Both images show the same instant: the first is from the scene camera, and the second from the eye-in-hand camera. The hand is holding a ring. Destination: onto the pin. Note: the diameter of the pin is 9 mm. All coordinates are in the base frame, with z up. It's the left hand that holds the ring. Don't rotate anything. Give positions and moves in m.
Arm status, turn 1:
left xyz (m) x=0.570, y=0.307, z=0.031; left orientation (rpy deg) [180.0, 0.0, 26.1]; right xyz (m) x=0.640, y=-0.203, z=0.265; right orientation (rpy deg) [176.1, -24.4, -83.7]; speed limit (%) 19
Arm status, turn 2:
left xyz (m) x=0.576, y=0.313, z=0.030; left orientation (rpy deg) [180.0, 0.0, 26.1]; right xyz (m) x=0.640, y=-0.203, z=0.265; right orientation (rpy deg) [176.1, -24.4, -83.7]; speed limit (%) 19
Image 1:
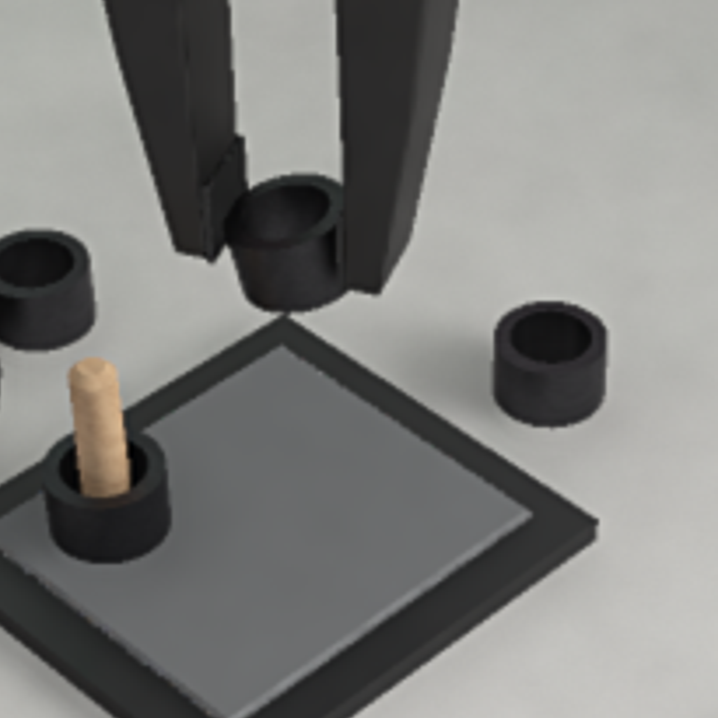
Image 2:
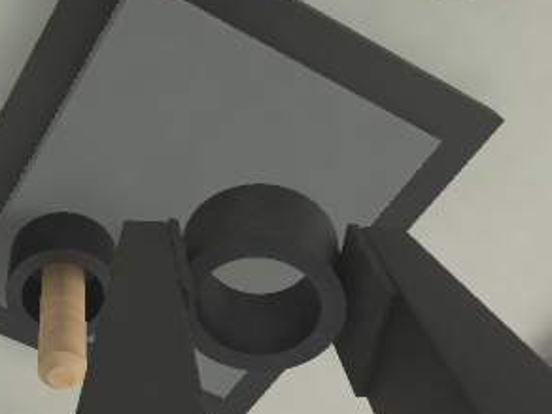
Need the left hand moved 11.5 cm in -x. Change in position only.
x=-0.115, y=0.000, z=0.000
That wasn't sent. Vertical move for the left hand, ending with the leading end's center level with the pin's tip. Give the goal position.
x=0.576, y=0.313, z=0.025
